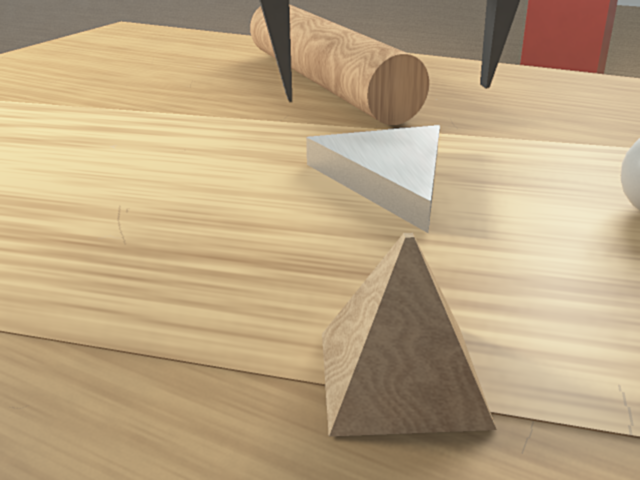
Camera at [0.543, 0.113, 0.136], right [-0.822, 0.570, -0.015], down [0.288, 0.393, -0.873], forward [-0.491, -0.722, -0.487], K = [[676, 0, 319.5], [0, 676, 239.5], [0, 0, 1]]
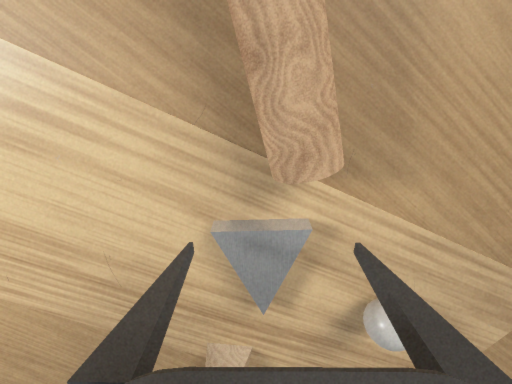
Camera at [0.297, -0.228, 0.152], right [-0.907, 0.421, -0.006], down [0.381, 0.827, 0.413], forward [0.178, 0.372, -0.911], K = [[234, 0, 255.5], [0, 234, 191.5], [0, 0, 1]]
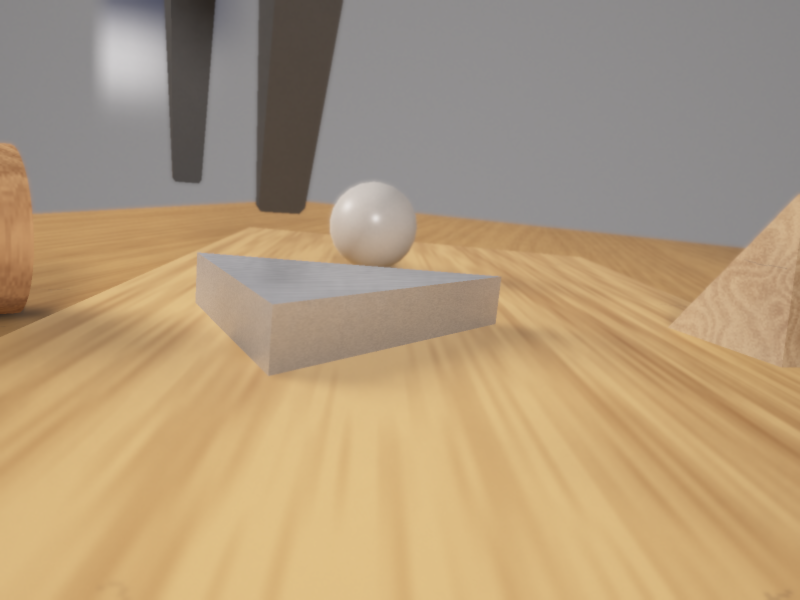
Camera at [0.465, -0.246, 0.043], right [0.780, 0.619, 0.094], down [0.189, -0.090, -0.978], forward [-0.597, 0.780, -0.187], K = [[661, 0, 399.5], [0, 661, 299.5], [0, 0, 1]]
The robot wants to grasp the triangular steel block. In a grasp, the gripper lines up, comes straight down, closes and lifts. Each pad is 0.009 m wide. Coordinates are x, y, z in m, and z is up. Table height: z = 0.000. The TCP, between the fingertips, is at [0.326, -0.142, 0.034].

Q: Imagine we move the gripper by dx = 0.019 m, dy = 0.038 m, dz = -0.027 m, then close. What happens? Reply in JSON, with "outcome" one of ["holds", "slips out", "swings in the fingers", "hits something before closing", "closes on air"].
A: {"outcome": "holds"}

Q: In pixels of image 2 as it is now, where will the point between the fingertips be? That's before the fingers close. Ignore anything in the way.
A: [268, 268]

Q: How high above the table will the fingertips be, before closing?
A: 0.007 m

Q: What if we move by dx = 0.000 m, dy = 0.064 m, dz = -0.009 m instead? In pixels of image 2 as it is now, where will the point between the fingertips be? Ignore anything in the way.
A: [306, 302]
